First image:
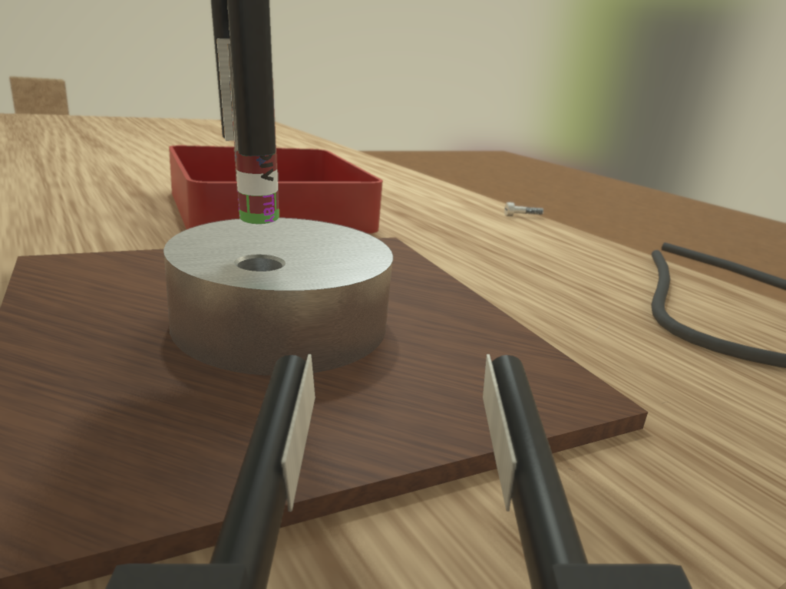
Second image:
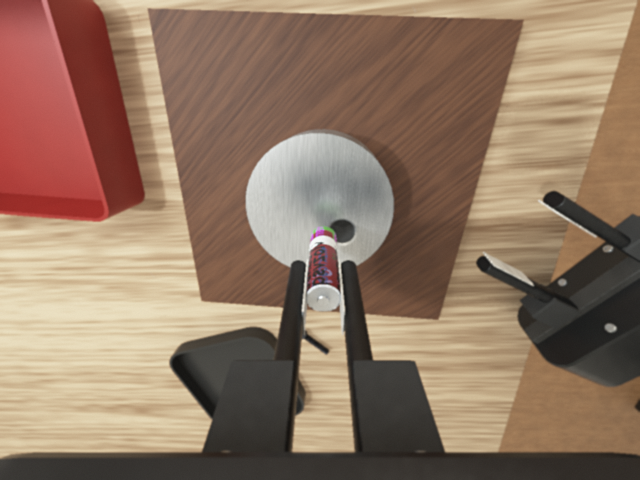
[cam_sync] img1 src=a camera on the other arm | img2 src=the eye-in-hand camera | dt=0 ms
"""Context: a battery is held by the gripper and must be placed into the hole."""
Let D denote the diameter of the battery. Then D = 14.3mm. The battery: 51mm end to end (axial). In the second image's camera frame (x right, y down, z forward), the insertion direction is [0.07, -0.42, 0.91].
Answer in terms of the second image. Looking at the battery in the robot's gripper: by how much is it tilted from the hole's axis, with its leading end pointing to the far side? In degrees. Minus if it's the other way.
-4
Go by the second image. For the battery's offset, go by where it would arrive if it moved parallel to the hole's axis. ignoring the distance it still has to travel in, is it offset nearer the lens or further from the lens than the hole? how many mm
nearer the lens, 2.2 mm
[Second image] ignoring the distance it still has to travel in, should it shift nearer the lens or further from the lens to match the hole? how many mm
further from the lens, 2.2 mm
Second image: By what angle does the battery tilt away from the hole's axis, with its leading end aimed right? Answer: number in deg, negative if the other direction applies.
-4
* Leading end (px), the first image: (259, 218)
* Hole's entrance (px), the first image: (260, 262)
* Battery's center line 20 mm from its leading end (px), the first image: (256, 164)
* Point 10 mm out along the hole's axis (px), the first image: (260, 236)
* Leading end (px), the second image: (323, 237)
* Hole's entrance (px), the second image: (342, 232)
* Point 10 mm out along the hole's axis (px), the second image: (342, 239)
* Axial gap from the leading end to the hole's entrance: 13.7 mm
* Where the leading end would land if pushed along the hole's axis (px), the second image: (324, 227)
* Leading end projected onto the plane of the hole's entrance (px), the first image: (259, 252)
